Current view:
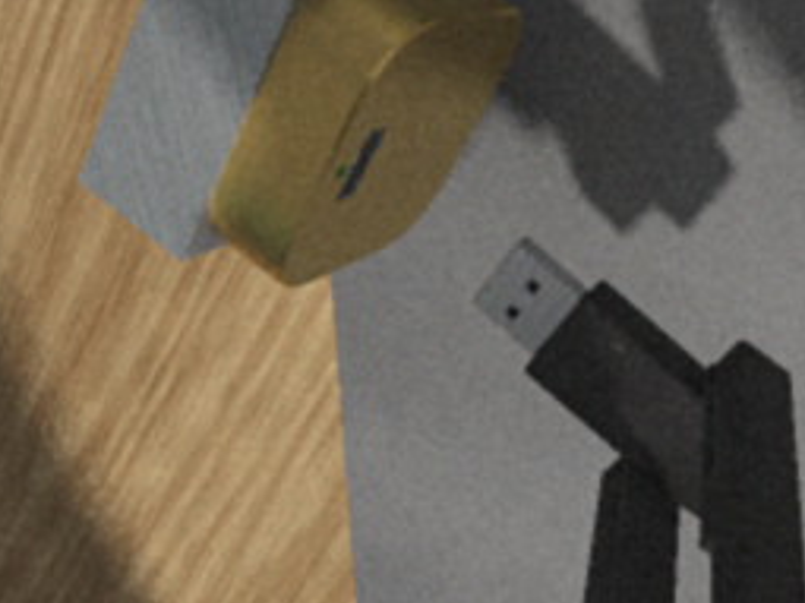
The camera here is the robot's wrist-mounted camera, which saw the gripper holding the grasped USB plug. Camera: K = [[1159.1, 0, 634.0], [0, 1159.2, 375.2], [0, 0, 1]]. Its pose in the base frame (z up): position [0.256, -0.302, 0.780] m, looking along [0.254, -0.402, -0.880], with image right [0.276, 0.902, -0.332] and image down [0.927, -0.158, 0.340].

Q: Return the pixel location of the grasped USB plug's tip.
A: [498, 268]

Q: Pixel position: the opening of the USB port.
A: [360, 164]

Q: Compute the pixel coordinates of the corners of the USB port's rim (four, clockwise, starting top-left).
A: [369, 131], [388, 126], [353, 195], [334, 202]

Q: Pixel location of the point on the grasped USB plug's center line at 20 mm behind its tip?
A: [604, 360]

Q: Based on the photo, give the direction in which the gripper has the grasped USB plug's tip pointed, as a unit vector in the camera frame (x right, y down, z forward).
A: [-0.75, -0.65, -0.05]

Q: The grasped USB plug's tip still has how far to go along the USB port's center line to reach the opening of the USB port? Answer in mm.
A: 25 mm

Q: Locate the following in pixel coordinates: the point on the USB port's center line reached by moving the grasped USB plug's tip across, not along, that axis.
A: [497, 269]

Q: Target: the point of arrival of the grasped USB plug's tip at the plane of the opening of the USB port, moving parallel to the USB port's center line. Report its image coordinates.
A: [361, 163]

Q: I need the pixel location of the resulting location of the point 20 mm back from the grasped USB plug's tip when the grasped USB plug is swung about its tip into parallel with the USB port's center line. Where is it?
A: [609, 353]

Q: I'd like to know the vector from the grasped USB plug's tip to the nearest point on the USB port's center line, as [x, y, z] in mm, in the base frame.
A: [0.1, -0.1, 0.0]

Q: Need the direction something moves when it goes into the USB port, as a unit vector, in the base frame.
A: [-0.77, -0.64, 0.00]

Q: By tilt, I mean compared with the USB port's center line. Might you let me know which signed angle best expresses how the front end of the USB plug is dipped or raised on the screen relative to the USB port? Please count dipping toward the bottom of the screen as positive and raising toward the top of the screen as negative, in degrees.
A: -3°

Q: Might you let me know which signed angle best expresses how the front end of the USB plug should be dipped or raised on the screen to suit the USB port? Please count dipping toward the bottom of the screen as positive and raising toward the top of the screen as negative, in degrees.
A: +3°

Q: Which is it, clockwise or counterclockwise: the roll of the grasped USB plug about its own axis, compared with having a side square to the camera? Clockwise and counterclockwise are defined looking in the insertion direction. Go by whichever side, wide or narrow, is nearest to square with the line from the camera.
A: Counterclockwise

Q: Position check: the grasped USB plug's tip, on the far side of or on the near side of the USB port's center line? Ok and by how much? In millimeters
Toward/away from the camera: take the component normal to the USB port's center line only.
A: 0 mm

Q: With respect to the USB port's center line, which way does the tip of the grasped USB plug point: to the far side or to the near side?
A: Near side

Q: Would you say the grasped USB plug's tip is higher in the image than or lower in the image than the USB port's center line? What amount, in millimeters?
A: 0 mm
